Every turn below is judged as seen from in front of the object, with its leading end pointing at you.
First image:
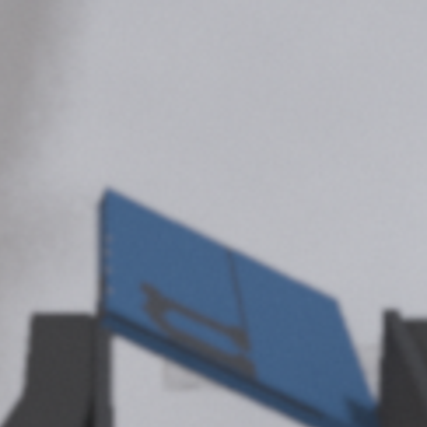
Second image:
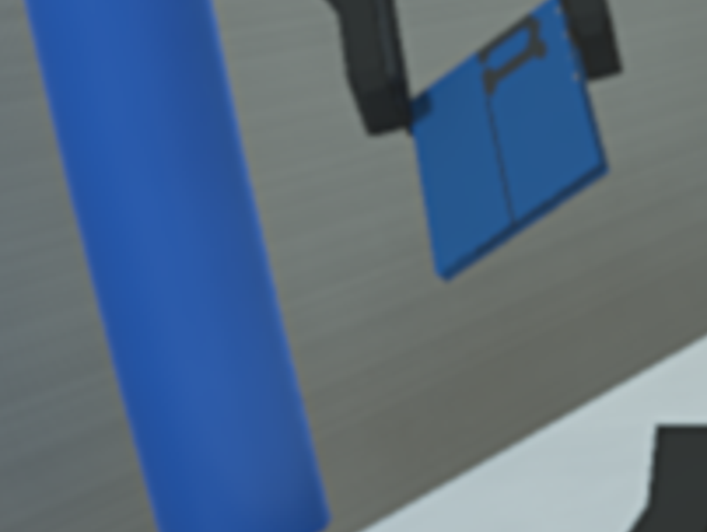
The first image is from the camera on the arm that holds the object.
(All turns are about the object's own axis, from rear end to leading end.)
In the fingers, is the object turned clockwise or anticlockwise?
Anticlockwise
